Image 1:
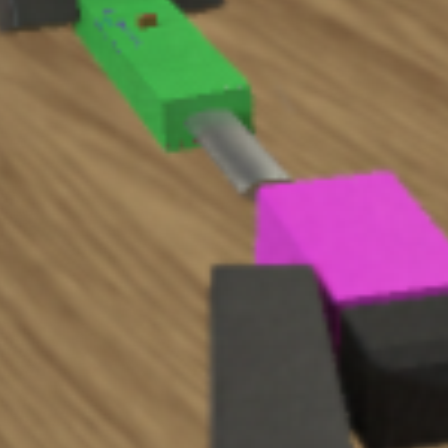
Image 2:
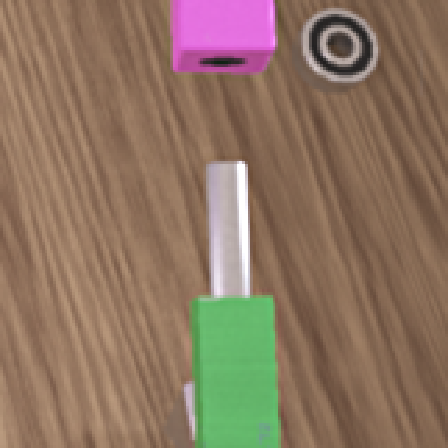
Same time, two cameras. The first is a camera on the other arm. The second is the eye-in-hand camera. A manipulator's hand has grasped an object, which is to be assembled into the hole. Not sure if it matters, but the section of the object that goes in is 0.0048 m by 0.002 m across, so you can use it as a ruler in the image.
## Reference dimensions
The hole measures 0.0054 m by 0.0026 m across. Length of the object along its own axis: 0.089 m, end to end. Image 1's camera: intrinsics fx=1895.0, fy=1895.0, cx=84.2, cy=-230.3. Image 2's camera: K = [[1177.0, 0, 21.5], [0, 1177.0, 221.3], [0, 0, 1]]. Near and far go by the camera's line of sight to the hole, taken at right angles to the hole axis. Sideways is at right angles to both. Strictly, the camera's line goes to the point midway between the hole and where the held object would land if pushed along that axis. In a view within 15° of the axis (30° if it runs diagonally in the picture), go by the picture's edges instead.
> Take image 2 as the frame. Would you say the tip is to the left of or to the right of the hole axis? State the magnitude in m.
0.000 m
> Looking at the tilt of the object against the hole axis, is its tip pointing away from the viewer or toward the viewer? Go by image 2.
toward
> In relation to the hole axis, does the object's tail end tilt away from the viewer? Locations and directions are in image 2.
yes
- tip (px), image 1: (268, 189)
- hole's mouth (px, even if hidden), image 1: (322, 224)
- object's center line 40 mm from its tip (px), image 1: (135, 33)
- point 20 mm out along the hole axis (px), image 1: (242, 113)
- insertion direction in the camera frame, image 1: [0.23, 0.26, -0.94]
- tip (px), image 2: (225, 164)
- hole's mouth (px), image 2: (222, 61)
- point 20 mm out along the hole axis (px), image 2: (228, 227)
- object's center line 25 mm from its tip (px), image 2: (234, 379)
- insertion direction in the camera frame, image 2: [0.01, -0.97, 0.23]
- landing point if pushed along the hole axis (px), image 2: (222, 70)
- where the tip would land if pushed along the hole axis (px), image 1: (317, 259)
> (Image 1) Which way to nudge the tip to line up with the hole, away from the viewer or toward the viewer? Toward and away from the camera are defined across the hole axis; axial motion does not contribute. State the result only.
toward
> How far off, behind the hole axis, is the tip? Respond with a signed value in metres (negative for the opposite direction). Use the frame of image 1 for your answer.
0.002
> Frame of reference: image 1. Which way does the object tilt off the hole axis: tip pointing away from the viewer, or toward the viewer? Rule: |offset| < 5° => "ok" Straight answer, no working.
ok
